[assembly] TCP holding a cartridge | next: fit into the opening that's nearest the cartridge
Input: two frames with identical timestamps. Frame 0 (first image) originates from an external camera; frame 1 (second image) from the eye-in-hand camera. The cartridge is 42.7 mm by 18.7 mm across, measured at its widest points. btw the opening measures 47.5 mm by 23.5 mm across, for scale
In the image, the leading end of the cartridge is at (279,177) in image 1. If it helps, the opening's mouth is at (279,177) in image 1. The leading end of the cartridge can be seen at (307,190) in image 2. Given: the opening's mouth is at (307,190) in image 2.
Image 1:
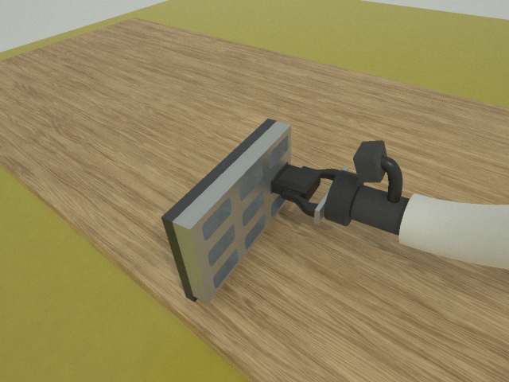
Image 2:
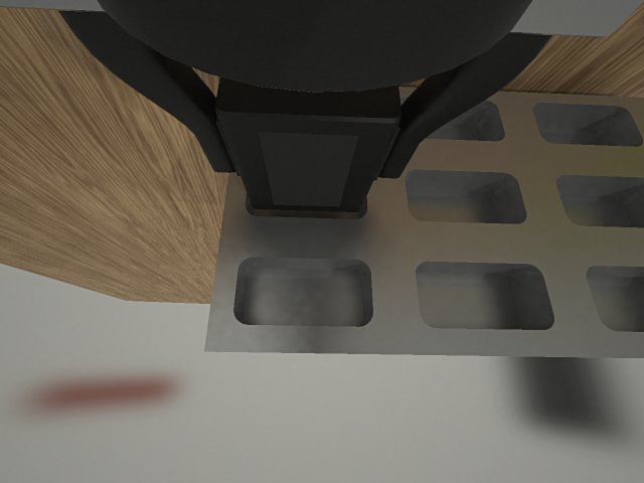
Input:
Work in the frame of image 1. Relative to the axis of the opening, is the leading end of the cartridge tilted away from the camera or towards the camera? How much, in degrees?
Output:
0 degrees
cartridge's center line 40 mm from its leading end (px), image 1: (308,187)
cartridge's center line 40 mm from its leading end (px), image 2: (309,109)
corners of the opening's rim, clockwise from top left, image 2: (249,163), (365,167), (368,219), (243,215)
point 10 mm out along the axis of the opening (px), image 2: (307,176)
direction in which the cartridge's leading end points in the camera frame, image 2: [-0.04, 0.33, 0.94]
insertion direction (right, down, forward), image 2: [-0.04, 0.33, 0.94]
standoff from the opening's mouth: 0.0 cm
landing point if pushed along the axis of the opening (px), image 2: (307,190)
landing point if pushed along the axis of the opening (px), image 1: (279,177)
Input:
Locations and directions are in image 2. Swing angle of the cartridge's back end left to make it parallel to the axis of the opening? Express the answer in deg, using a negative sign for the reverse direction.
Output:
0
